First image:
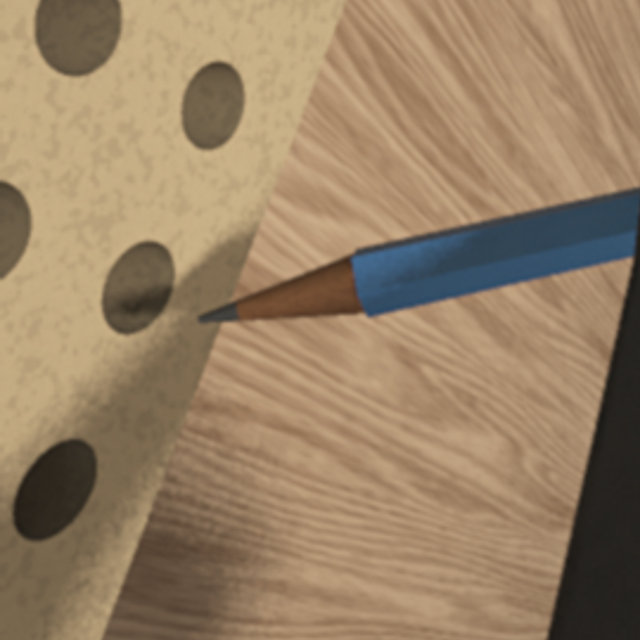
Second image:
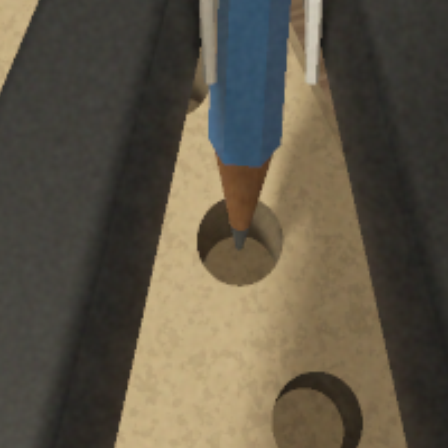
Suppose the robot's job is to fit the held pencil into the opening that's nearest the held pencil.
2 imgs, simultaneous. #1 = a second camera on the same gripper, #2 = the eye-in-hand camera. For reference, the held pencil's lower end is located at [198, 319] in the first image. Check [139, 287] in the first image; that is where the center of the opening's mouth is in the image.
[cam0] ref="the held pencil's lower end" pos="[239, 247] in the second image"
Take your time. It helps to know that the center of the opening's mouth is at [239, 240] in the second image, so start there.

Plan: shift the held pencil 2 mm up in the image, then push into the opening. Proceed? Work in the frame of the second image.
Not yet. Tilt the held pencil's back end 32 deg down in the image, pivoting on its leading end. Then make that move, and push it straight in.
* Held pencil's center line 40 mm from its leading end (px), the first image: [592, 231]
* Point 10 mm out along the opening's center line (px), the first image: [222, 306]
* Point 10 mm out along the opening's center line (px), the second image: [240, 225]
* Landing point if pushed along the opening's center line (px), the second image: [238, 258]
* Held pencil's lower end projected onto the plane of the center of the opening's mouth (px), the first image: [126, 302]
